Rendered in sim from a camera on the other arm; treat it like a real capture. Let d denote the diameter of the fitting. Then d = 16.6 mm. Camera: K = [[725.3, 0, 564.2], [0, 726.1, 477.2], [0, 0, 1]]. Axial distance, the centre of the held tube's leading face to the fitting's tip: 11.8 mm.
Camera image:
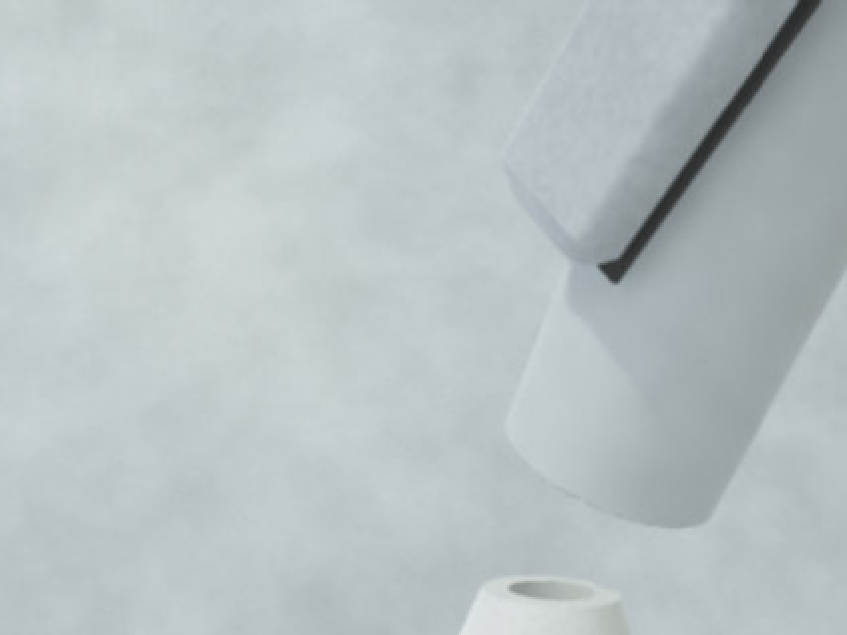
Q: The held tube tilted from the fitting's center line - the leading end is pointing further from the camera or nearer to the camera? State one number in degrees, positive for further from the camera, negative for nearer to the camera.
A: 21
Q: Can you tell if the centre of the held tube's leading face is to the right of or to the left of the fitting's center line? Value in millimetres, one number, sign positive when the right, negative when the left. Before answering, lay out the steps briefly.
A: Leading end at (609, 464), fitting at (552, 590)
Gap along the axis ≈ 11.8 mm
Pushed straight on, it lands at (601, 580)
Its miss has a component of 48.2 px to the right
Scale that way ≈ 10.27 px/mm
Offset = 48.2 / 10.27 = 4.7 mm
=> 4.7
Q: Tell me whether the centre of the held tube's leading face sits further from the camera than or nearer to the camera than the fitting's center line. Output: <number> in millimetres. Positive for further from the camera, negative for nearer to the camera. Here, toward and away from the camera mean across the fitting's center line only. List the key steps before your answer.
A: Leading end at (609, 464), fitting at (552, 590)
Gap along the axis ≈ 11.8 mm
Pushed straight on, it lands at (601, 580)
Its miss has a component of 13.7 px further from the camera
Scale that way ≈ 2.11 px/mm
Offset = 13.7 / 2.11 = 6.5 mm
=> 6.5
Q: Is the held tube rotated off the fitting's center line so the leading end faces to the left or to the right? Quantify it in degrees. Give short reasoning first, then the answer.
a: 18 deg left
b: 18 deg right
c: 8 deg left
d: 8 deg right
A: Leading end at (609, 464)
30 mm back along its center line: (749, 162)
If it were straight, that would be at (632, 159)
The difference has a component of 104.8 px to the right
At about 10.99 px/mm, that's 104.8 / 10.99 = 9.5 mm
Its tail end leans asin(9.5 / 30) = 18° that way, so its leading end points to the left
=> a
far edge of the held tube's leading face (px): (620, 430)
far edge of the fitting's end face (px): (555, 576)
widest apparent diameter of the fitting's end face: 139 px
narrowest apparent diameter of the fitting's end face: 30 px
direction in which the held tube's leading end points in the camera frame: [-0.37, 0.84, 0.40]
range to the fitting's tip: 6.8 cm
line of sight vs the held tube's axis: 69 deg
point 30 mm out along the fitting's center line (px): (574, 263)
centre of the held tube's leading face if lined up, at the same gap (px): (560, 463)
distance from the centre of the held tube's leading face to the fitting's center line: 8.0 mm
